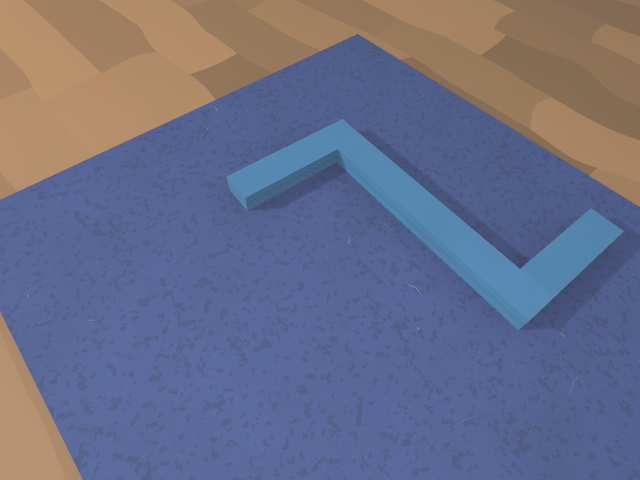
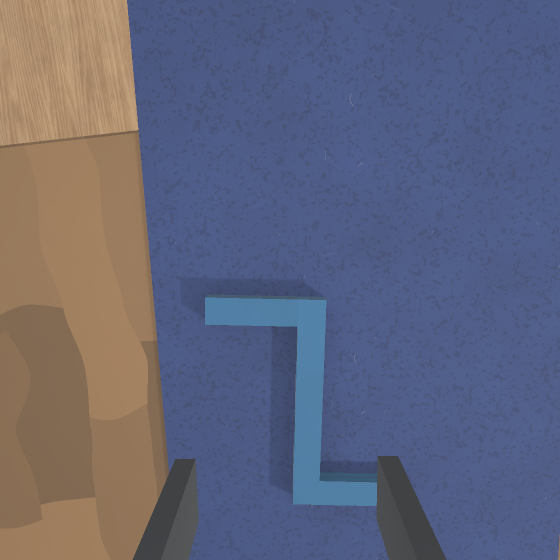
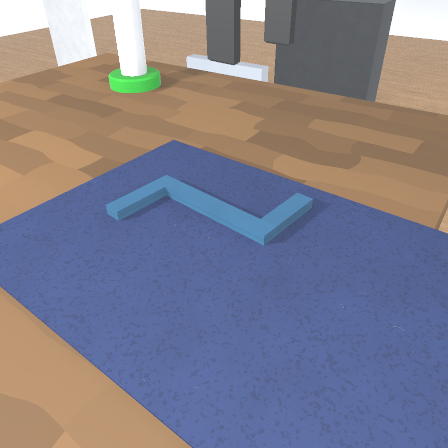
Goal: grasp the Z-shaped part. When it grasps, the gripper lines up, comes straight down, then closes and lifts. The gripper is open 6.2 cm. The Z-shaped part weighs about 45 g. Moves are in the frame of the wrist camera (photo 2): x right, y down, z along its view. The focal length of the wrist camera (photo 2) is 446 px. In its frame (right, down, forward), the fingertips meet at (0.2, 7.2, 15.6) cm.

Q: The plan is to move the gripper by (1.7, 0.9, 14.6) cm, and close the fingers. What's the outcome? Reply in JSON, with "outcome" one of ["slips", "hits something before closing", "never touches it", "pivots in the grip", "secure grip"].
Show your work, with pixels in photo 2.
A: Open fingertips: (262, 399) and (354, 398)
Their height above the table: 0.6 cm
Way in: clear.
The fingers overlap it by 0.4 cm from their tips.
Width at the pads: 1.8 cm
Once gripped, the pads press on it head-on.
Weight: about 45 g
Center of mass: (308, 402), 0.4 cm horizontally from the middle of where it's gripped
The pads can hold that.
Answer: {"outcome": "secure grip"}
